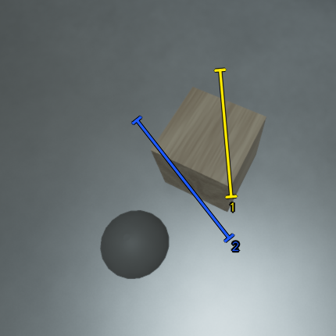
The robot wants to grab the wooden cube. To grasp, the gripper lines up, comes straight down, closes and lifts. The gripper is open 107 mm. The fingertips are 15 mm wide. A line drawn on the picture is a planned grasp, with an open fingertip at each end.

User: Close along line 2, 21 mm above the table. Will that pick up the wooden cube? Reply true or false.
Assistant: true
